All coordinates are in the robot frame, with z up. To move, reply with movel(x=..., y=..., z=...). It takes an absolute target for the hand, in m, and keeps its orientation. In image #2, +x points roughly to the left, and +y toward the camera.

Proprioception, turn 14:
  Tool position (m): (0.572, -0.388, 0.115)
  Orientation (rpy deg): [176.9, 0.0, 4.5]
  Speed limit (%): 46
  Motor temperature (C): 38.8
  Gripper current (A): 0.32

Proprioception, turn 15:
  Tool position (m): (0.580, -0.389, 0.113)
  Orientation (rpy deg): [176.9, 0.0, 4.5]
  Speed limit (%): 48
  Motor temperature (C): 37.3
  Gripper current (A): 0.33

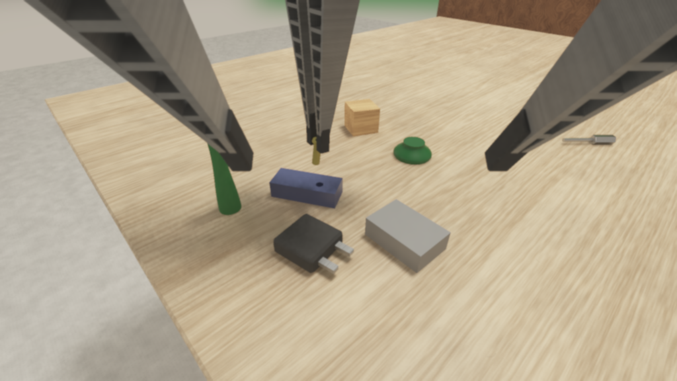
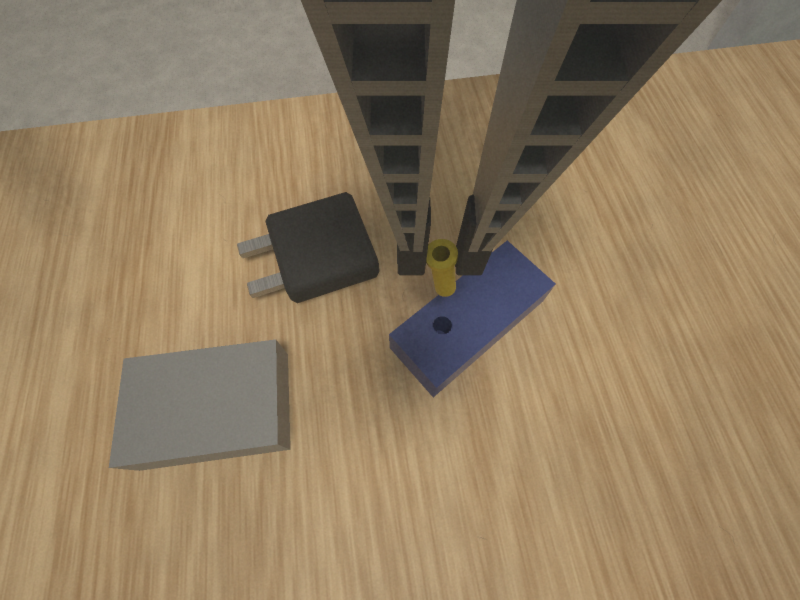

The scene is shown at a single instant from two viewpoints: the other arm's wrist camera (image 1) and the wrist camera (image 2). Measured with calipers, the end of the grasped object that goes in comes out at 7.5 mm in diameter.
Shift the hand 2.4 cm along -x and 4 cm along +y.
movel(x=0.556, y=-0.349, z=0.113)
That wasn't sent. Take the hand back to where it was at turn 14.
movel(x=0.572, y=-0.388, z=0.115)
